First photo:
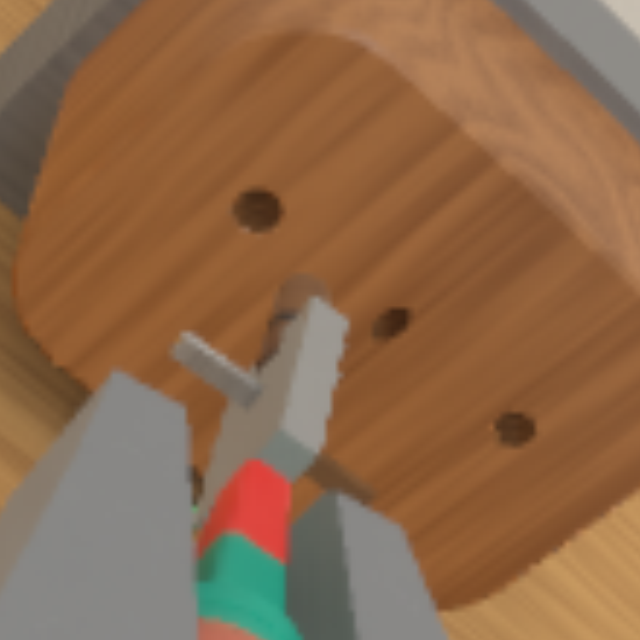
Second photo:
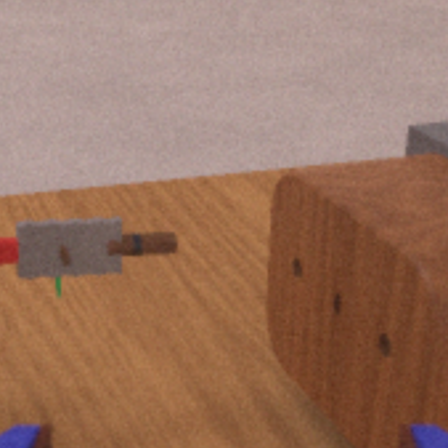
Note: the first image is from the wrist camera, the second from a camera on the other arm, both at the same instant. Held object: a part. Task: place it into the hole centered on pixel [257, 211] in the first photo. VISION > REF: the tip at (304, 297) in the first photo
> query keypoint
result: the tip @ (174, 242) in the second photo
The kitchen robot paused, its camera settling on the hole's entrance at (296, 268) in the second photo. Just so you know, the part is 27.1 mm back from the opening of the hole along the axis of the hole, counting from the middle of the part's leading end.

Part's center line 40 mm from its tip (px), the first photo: (235, 565)
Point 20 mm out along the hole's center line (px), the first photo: (243, 328)
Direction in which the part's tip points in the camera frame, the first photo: [0.09, -0.56, 0.82]
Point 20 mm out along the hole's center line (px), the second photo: (209, 283)
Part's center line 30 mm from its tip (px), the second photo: (21, 250)
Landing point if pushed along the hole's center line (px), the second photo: (296, 225)
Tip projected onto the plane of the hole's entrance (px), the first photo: (316, 139)

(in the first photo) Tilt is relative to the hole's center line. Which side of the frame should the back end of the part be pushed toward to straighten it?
Right

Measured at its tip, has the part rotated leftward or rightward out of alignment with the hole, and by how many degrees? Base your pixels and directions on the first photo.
Rightward, 5°

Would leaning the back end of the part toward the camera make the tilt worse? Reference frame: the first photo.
Yes

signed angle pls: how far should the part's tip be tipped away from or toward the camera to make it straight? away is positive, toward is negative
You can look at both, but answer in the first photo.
-7°

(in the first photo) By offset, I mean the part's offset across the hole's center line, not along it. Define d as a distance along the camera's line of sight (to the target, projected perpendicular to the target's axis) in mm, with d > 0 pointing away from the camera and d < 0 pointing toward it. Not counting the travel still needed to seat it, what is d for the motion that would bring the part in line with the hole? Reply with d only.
8.2

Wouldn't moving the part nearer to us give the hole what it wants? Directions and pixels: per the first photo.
No
